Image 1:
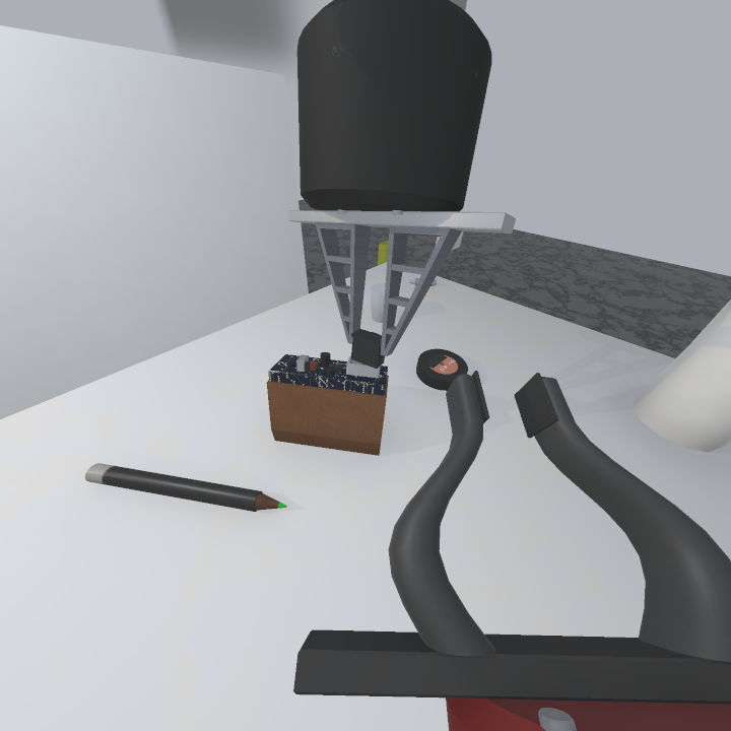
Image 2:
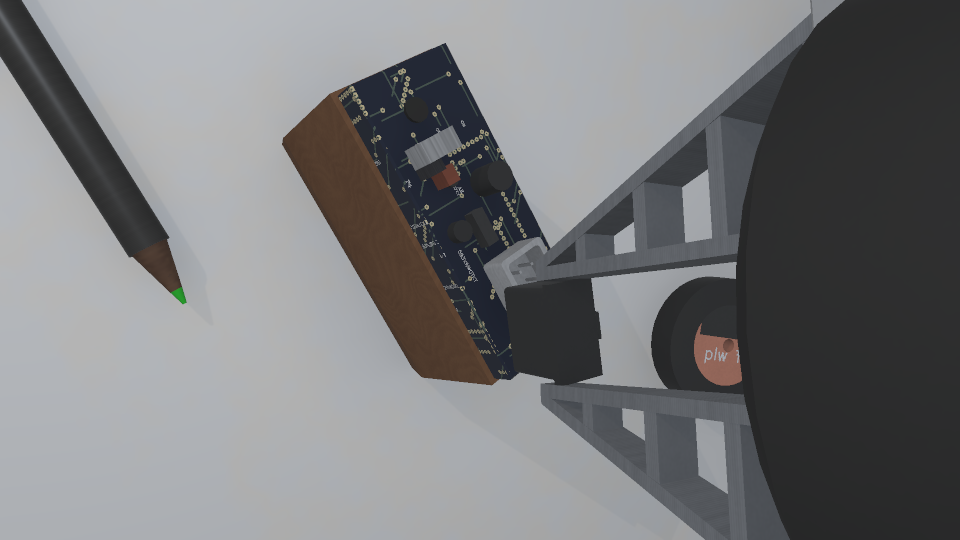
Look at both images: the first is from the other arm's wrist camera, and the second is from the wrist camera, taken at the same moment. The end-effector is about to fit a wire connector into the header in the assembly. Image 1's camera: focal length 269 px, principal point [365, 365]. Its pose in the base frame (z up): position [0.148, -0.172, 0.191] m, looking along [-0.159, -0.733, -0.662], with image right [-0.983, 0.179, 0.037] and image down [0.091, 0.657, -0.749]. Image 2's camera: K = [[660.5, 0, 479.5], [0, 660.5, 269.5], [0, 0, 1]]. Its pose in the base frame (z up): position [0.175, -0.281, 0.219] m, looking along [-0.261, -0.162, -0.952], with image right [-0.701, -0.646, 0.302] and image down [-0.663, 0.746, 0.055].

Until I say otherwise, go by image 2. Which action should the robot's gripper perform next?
Tilt the wire connector's tail end 4° up in the image, pivoting on its leading end. Roll it 22° counterclockwise, as seen from its tail end. Move the wire connector 8.7 mm up in the image and 9.3 mm away from the camera. Then push it straight in.
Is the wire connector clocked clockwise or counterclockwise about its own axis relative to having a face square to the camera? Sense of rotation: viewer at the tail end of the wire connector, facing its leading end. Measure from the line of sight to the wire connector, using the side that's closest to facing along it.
Counterclockwise
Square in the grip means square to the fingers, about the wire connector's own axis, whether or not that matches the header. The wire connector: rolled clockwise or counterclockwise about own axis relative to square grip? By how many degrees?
9° counterclockwise
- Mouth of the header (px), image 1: [364, 361]
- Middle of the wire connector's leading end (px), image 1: [367, 361]
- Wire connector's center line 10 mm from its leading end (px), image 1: [369, 347]
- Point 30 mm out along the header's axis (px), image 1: [367, 320]
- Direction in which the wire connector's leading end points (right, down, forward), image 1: [-0.11, 0.87, 0.49]
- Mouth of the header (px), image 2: [541, 289]
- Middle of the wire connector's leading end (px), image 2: [527, 326]
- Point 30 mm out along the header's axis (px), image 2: [626, 280]
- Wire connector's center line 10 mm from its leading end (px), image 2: [553, 328]
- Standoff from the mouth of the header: 6.2 mm
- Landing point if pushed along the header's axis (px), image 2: [512, 326]
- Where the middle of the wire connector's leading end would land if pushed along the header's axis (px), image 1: [366, 369]
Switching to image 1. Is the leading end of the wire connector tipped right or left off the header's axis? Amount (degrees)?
2° left
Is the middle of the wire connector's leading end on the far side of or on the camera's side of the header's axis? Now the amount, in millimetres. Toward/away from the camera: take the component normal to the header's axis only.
12.6 mm to the camera's side
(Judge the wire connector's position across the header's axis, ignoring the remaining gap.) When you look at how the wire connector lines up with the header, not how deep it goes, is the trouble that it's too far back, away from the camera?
No
